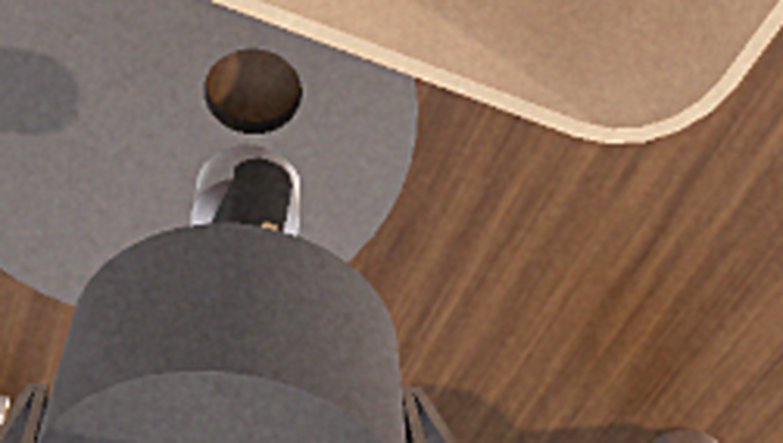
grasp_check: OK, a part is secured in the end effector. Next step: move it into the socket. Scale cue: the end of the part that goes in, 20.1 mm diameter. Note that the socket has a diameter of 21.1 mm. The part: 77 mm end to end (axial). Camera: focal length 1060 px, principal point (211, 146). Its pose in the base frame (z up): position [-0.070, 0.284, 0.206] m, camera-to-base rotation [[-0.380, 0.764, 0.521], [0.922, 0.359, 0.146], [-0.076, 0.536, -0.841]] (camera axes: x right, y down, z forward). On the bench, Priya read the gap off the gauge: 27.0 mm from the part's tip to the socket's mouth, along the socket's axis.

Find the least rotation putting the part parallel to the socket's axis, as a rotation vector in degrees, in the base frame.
[0, -1, 0]
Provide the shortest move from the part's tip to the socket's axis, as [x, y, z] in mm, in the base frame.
[-5.0, -2.6, 0.0]
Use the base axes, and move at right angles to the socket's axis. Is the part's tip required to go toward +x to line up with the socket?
No
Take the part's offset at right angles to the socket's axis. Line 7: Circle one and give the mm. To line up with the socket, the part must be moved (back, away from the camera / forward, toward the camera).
Forward, toward the camera, 5.6 mm
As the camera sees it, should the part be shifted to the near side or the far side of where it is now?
the near side
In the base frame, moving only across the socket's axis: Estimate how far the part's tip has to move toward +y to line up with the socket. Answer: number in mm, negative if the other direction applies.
-2.6
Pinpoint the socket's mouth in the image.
(252, 92)
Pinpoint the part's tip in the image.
(248, 185)
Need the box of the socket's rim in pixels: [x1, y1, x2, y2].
[203, 48, 302, 134]
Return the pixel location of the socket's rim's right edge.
(301, 96)
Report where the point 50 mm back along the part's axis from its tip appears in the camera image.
(230, 369)
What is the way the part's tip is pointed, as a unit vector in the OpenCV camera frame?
[0.09, -0.54, 0.84]
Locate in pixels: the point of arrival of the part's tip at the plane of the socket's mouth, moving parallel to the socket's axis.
(254, 115)
